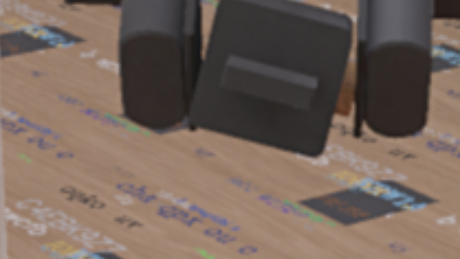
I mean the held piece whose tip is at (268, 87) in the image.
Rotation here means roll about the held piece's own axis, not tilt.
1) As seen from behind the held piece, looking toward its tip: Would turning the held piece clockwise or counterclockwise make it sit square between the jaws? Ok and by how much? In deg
Clockwise, 12.8°
